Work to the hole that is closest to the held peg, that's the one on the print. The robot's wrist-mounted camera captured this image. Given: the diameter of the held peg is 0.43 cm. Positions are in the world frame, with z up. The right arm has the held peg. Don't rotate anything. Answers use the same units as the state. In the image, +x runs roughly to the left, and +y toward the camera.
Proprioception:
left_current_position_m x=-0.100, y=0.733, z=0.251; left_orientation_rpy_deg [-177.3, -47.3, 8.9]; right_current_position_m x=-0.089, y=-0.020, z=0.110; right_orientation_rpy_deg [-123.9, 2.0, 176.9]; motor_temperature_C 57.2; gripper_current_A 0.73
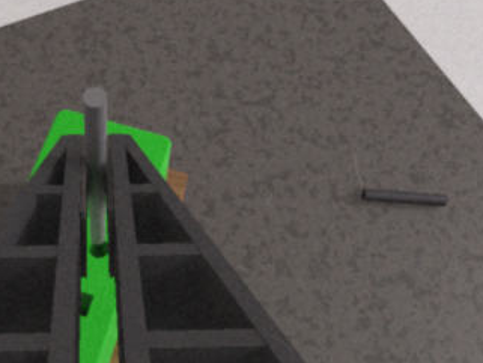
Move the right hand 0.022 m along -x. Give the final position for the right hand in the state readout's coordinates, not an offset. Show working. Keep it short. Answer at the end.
Now at x=-0.089, y=-0.020, z=0.110
Move by x=-0.022, y=0.000, z=0.000
x: -0.089 - 0.022 = -0.111
y: -0.020 + 0.000 = -0.020
z: 0.110 + 0.000 = 0.110
Final answer: x=-0.111, y=-0.020, z=0.110
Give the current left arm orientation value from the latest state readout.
[-177.3, -47.3, 8.9]
